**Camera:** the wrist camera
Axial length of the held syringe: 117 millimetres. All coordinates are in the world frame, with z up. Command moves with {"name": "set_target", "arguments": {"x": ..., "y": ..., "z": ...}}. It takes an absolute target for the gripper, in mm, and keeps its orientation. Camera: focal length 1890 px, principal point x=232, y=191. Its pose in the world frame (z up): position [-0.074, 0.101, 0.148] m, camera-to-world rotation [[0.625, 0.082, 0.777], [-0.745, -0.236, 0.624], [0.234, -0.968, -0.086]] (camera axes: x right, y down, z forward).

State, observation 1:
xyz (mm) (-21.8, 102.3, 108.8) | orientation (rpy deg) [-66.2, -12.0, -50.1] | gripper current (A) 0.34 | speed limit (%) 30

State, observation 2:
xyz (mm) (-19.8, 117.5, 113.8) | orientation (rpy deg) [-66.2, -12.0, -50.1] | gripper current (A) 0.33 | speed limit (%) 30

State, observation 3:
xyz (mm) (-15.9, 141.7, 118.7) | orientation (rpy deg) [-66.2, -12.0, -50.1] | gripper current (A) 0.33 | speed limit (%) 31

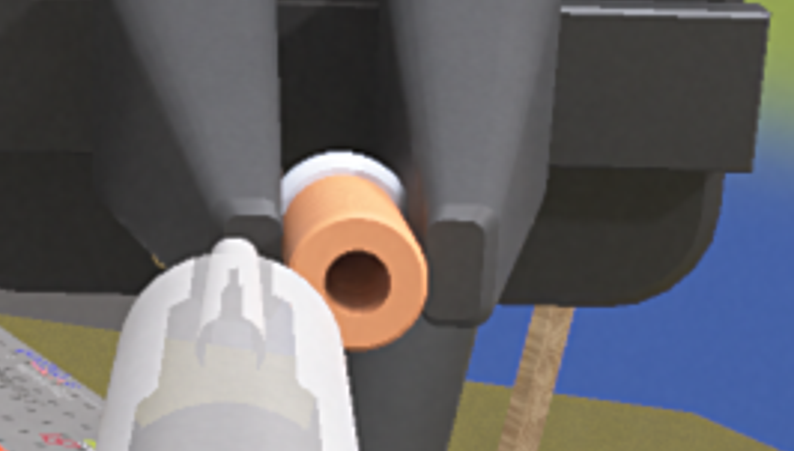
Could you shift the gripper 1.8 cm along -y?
{"name": "set_target", "arguments": {"x": -15.9, "y": 123.7, "z": 118.7}}
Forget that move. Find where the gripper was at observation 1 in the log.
(-21.8, 102.3, 108.8)
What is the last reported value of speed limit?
31%
